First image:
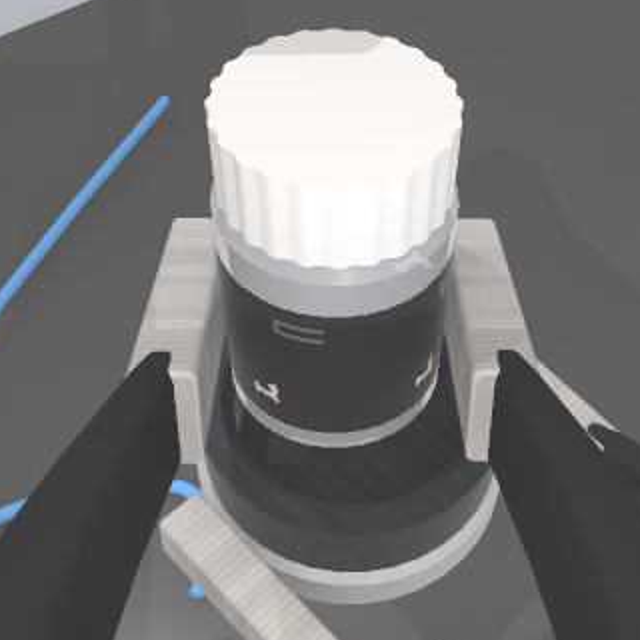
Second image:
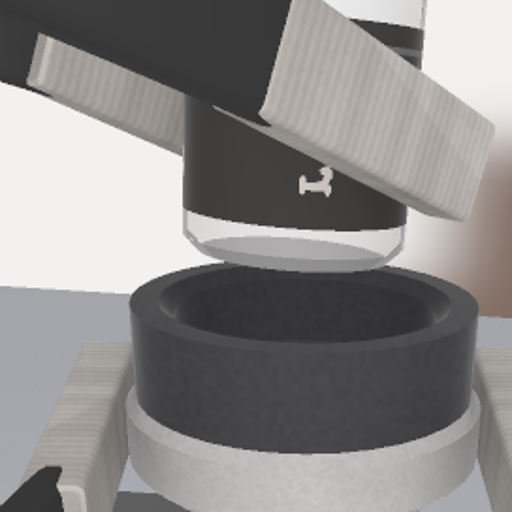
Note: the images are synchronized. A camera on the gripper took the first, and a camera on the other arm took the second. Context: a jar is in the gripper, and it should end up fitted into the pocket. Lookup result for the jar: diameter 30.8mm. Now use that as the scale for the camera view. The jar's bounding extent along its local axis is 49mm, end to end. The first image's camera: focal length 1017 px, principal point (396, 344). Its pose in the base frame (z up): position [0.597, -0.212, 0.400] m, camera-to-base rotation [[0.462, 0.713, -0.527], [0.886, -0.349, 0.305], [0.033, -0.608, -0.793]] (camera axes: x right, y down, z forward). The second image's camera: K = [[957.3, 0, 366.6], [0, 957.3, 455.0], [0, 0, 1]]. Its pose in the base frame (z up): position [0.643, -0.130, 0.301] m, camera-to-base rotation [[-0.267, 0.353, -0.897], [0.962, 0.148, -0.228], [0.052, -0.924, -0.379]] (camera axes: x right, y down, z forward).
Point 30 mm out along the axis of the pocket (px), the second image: (308, 69)
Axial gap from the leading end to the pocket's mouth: 5.9 mm
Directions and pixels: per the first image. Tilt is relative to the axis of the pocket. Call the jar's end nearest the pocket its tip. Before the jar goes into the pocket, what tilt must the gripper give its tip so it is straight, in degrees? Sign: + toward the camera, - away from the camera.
-4°
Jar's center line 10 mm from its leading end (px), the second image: (297, 179)
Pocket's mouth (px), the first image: (353, 391)
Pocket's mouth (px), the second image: (306, 298)
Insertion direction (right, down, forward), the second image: [-0.03, 0.91, 0.42]
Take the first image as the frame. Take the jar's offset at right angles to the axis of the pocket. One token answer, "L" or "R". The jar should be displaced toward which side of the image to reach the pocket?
R
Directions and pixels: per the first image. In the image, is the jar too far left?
Yes
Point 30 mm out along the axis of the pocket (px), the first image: (356, 269)
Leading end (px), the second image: (293, 253)
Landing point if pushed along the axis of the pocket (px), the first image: (335, 390)
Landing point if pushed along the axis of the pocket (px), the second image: (293, 293)
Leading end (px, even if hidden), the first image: (335, 369)
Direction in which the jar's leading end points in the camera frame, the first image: [-0.04, 0.63, 0.77]
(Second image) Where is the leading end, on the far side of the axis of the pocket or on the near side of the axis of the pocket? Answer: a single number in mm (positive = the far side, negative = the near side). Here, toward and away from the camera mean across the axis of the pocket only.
2.1
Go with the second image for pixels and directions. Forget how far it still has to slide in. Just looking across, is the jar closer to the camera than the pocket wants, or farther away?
farther away
